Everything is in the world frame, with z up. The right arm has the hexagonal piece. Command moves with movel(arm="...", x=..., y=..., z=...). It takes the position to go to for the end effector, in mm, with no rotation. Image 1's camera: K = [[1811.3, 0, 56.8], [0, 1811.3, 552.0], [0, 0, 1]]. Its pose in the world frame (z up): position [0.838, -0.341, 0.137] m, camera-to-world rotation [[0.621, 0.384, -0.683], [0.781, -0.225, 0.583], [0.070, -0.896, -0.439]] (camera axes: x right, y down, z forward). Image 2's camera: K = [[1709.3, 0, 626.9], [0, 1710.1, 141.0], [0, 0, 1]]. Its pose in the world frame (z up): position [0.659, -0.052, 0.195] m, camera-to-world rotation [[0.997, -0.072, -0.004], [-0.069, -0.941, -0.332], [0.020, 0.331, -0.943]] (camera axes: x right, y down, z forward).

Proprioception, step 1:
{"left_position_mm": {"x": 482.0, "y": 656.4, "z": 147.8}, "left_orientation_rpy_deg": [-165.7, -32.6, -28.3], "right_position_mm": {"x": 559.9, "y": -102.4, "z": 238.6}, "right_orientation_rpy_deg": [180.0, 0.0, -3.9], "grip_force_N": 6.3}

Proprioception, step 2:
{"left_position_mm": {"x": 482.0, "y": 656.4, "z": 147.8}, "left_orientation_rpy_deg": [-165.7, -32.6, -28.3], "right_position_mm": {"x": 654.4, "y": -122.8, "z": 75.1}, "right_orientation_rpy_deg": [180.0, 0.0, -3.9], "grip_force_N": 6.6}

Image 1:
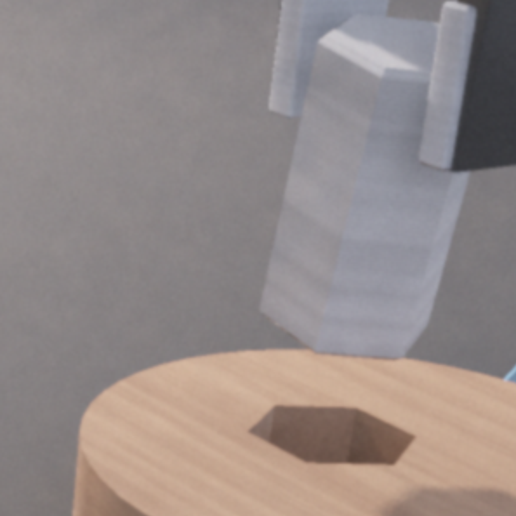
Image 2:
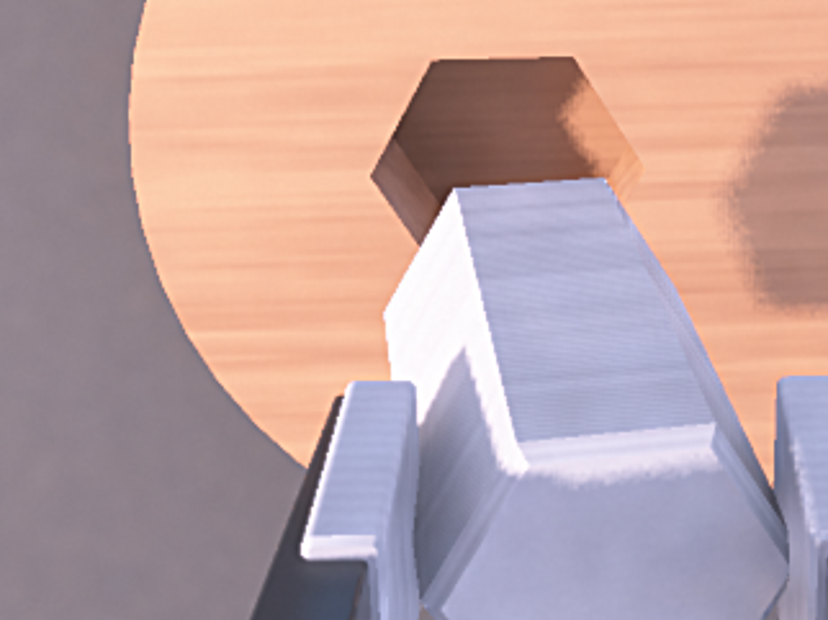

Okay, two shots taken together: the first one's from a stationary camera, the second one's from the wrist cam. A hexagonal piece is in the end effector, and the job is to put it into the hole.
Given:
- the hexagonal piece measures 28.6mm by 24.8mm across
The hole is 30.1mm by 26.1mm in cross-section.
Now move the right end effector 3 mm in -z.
movel(arm="right", x=654.4, y=-122.8, z=72.1)
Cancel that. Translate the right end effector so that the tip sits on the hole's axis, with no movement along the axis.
movel(arm="right", x=651.6, y=-117.9, z=75.1)
